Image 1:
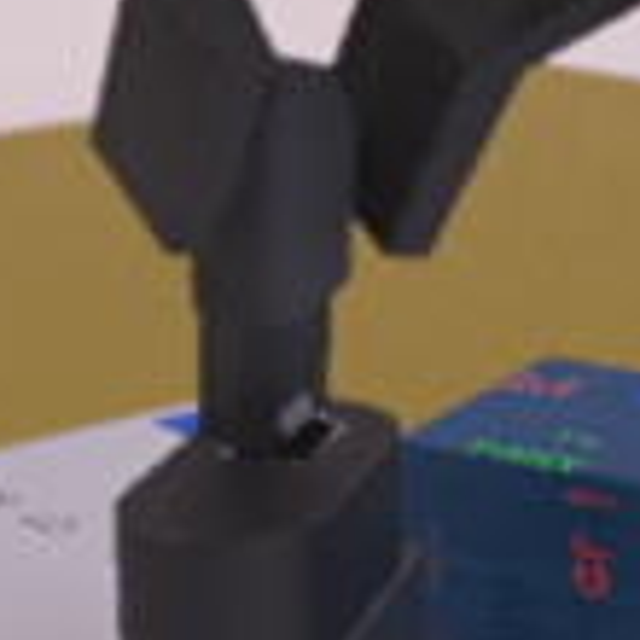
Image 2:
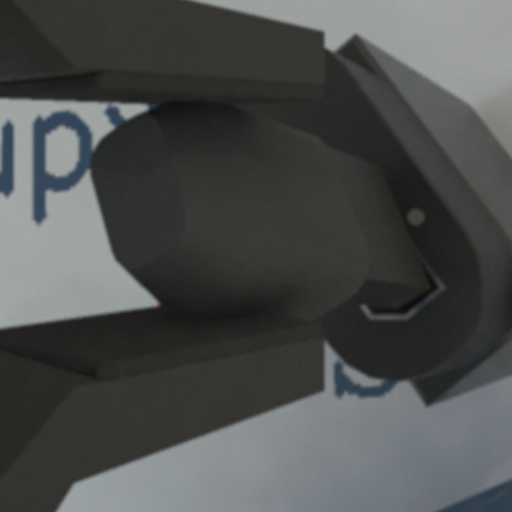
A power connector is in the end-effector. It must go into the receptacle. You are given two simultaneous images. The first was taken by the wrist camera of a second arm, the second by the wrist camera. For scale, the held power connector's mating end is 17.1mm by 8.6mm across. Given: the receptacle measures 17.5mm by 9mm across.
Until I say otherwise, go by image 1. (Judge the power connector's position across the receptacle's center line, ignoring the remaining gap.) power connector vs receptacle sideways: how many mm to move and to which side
2.0 mm, right
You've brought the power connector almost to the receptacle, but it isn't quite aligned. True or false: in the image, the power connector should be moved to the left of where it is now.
False
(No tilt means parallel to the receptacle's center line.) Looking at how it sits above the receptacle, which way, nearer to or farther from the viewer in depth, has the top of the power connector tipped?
Toward the viewer
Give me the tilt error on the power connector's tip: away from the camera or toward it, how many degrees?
Away from the camera, 9.8°
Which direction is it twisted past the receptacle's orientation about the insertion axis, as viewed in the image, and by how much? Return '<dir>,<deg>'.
clockwise,10.2
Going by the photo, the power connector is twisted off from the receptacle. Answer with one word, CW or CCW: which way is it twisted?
CW
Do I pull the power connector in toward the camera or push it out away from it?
Pull it in toward the camera, 0.7 mm.
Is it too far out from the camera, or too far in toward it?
Too far out from the camera, 0.7 mm.
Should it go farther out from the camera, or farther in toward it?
Farther in toward the camera, 0.7 mm.
